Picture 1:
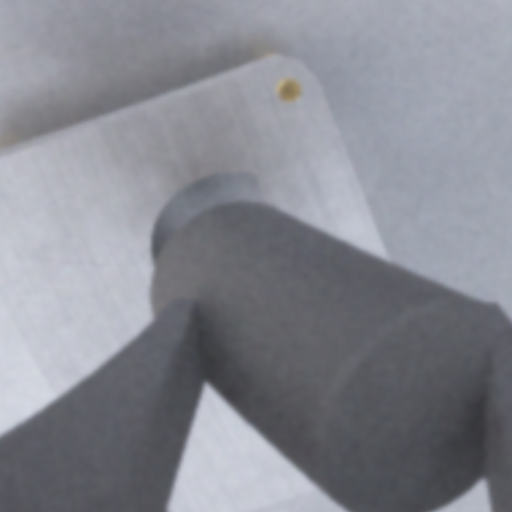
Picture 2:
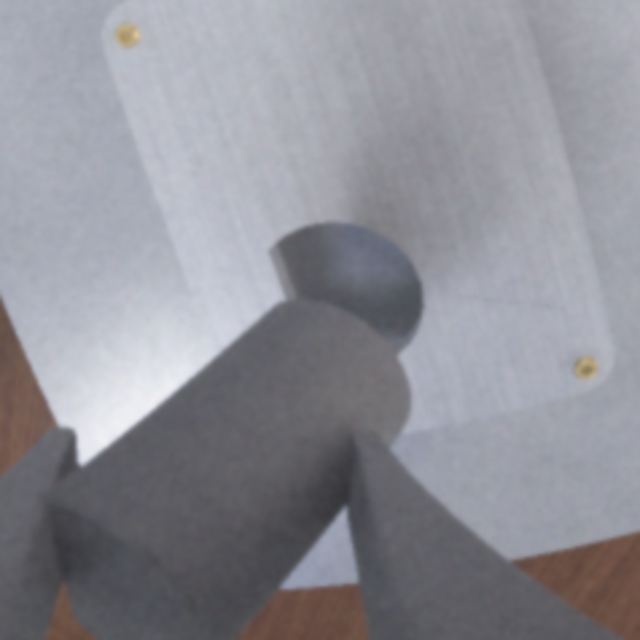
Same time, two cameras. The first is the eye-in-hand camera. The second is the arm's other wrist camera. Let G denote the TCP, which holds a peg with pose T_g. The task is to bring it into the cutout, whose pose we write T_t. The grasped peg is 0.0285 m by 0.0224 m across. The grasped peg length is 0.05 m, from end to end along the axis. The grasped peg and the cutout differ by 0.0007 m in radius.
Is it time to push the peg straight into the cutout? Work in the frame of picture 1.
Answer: No. Tilt the peg's rear end 19 degrees left, pivoting on its tip. Turn it 19 degrees counterclockwise, as seen from its rear end. Shift the peg 1.4 mm right and 3.0 mm to the far side. Then push it straight in.
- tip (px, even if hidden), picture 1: (235, 285)
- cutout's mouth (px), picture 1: (234, 248)
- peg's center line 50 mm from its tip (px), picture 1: (432, 416)
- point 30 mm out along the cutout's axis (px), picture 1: (257, 328)
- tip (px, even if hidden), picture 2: (327, 376)
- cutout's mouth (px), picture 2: (337, 300)
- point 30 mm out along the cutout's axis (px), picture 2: (302, 394)
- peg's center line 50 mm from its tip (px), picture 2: (109, 592)
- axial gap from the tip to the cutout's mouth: 20.4 mm
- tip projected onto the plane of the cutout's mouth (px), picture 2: (347, 315)
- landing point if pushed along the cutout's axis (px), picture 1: (222, 236)
